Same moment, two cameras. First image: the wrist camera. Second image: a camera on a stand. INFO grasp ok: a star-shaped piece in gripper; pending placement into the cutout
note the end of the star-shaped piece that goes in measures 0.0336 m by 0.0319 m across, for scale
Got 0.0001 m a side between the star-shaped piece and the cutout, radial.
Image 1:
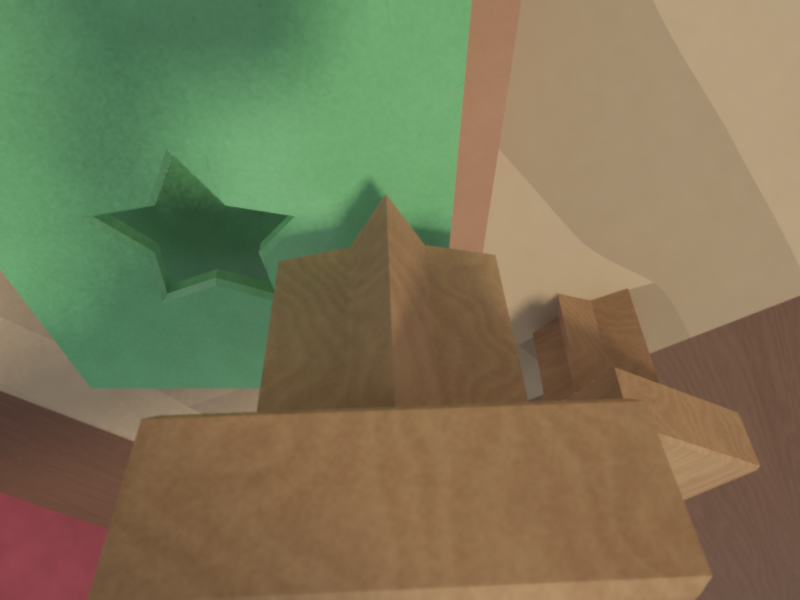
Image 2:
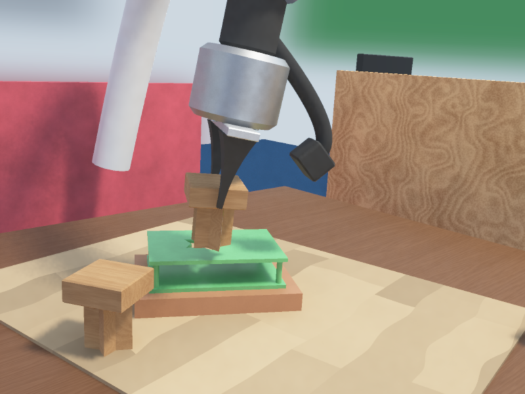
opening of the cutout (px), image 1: (201, 244)
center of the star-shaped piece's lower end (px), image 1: (388, 282)
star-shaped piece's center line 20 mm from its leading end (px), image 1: (392, 385)
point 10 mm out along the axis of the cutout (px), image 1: (187, 287)
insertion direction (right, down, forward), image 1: [0.00, -0.77, 0.64]
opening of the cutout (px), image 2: (203, 243)
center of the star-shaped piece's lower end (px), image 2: (209, 244)
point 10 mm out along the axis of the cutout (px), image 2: (203, 232)
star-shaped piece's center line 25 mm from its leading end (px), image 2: (212, 215)
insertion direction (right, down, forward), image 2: [-0.05, 0.97, 0.24]
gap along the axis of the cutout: 10.3 mm
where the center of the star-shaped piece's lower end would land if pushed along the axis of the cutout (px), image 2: (209, 255)
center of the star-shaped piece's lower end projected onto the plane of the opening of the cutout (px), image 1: (388, 238)

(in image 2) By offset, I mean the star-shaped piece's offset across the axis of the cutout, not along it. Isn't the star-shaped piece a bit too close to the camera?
Yes

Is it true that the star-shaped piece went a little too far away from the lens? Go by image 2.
No

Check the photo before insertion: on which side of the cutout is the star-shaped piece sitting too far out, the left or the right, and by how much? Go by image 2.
The right, 5.6 mm
